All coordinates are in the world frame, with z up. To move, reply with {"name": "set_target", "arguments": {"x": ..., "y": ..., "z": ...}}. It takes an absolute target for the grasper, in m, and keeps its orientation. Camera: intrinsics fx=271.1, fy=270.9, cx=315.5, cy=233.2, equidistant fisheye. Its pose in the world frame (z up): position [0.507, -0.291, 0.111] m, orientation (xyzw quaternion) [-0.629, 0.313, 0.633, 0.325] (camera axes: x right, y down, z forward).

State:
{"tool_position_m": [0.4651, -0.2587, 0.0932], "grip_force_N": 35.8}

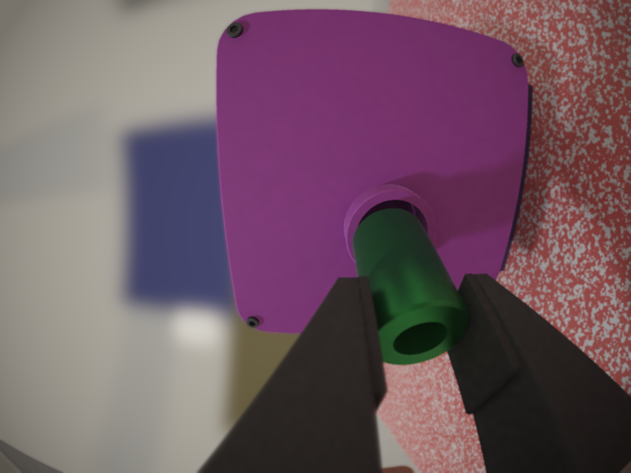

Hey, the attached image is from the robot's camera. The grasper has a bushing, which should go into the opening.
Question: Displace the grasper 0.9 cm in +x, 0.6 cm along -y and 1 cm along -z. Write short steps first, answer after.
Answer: Now at [0.4651, -0.2587, 0.0932]
Move by [0.0090, -0.0060, -0.0100]
x: 0.4651 + 0.0090 = 0.4741
y: -0.2587 - 0.0060 = -0.2647
z: 0.0932 - 0.0100 = 0.0832
So: {"name": "set_target", "arguments": {"x": 0.4741, "y": -0.2647, "z": 0.0832}}
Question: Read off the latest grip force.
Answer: 35.8 N
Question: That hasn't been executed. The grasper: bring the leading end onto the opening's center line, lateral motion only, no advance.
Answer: {"name": "set_target", "arguments": {"x": 0.4656, "y": -0.2586, "z": 0.0917}}
